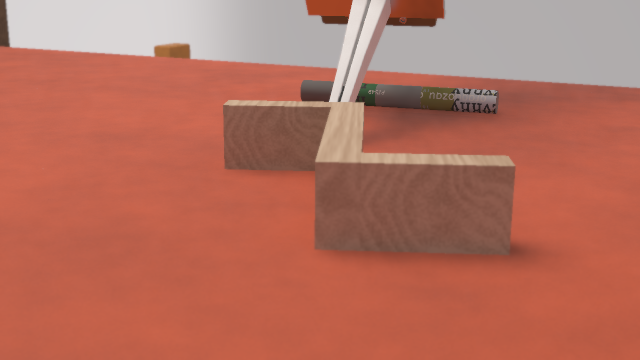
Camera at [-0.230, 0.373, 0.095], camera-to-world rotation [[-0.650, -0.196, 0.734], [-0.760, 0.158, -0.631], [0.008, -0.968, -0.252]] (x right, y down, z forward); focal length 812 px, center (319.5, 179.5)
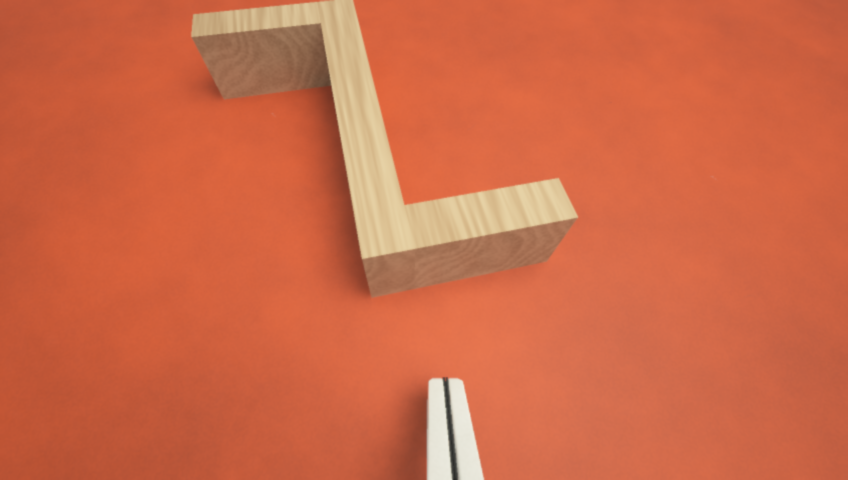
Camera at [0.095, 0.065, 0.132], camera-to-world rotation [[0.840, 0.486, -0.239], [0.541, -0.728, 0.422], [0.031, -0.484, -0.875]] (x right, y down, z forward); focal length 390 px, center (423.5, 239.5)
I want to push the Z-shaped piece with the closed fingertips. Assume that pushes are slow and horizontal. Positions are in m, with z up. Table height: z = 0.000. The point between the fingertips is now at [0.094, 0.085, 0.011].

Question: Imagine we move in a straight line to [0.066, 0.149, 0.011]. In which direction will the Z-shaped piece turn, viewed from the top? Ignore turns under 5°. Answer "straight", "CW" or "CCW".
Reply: CCW

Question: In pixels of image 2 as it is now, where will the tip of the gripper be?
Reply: [468, 194]

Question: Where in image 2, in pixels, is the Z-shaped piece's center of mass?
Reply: [360, 131]

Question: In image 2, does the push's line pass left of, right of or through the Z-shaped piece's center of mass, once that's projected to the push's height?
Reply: Right of it

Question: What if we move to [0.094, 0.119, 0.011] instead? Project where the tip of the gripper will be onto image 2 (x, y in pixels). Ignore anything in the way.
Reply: [496, 296]

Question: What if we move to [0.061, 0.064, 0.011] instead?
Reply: [311, 384]

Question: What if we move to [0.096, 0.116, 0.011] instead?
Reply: [497, 305]
